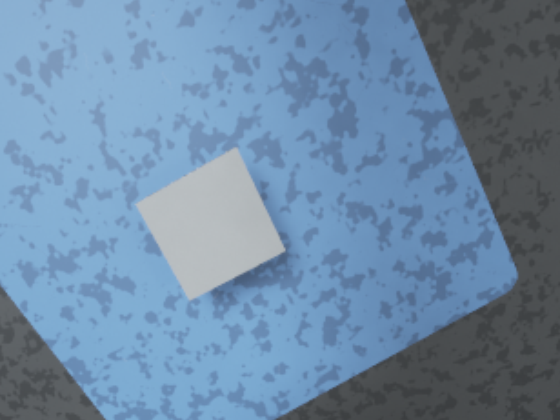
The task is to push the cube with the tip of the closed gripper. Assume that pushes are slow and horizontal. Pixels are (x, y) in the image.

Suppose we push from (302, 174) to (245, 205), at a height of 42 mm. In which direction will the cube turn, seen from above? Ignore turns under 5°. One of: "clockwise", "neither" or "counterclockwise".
neither
